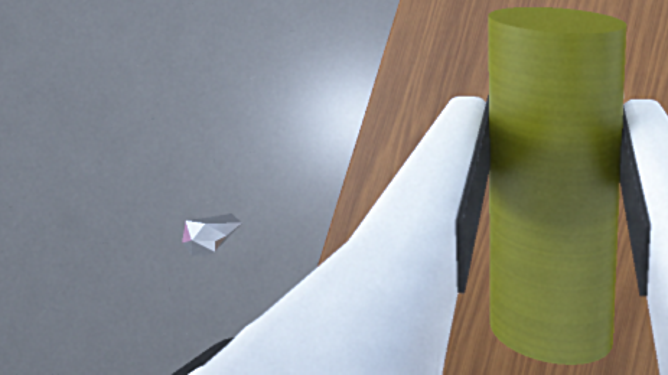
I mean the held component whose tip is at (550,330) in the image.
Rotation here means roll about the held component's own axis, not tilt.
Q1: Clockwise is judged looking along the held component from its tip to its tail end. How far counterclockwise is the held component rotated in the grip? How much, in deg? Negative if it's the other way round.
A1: 19

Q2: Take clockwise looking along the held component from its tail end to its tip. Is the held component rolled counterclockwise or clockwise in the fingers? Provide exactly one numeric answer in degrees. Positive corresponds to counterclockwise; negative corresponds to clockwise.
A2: -19
